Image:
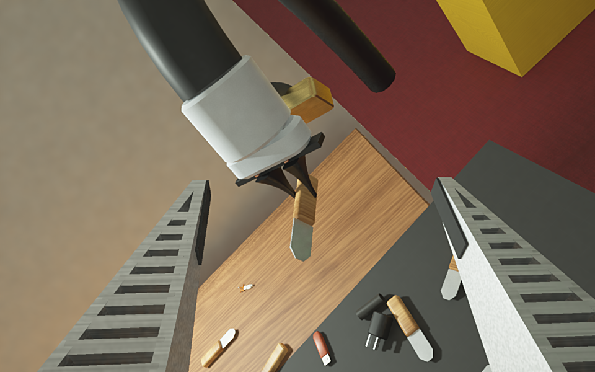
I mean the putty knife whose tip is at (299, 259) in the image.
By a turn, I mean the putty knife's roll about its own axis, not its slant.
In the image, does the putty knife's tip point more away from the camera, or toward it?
toward
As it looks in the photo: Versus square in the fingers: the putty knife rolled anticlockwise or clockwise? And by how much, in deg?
anticlockwise, 17 deg
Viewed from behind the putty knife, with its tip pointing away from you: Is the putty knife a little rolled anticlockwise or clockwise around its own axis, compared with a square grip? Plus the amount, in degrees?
clockwise, 17 deg
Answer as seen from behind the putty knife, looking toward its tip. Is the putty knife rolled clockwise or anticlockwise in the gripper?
clockwise
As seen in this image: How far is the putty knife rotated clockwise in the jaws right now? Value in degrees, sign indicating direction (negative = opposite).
-17
